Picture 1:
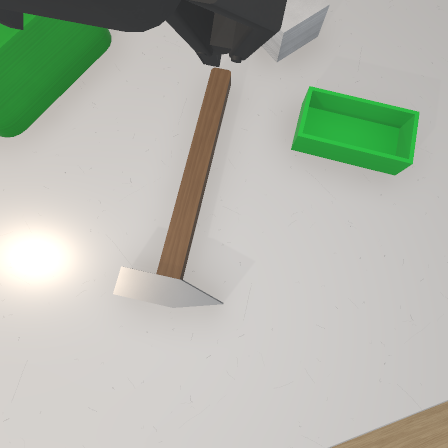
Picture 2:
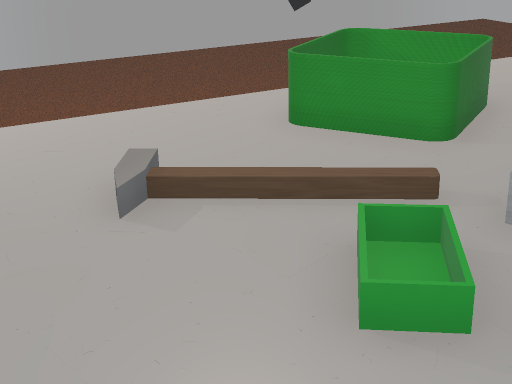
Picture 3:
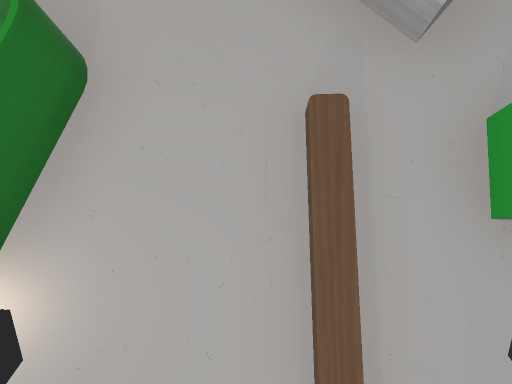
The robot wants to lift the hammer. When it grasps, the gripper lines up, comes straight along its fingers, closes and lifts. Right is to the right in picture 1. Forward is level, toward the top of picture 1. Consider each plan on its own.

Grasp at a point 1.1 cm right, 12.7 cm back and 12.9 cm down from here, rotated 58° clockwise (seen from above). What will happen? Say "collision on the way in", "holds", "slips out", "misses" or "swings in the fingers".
slips out

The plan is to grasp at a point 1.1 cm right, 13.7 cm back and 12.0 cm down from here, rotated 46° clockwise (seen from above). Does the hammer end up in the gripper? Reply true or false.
false

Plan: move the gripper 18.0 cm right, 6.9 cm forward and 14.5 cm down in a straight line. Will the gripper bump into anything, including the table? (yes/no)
yes
